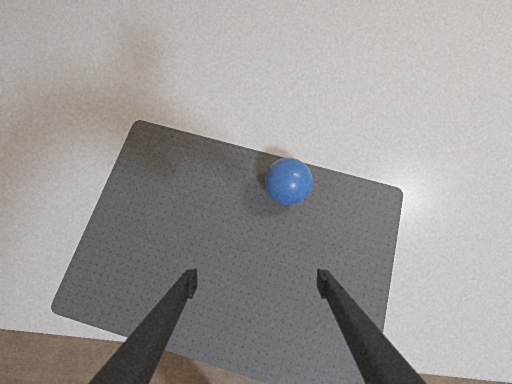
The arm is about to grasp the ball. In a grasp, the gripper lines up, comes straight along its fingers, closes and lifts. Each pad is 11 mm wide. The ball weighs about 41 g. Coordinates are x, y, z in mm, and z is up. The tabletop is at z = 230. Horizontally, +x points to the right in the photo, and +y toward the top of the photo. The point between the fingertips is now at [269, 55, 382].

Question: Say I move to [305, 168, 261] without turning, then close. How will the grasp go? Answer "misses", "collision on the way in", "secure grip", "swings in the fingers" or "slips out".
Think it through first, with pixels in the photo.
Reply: Open fingertips: [259, 167] and [321, 167]
Their height above the table: 31 mm
Way in: clear.
The fingers overlap it by 24 mm from their tips.
Width at the pads: 45 mm
Once gripped, the pads press on it about 20° from head-on.
Weight: about 41 g
Center of mass: [288, 181]
The pads can hold that.
Answer: secure grip
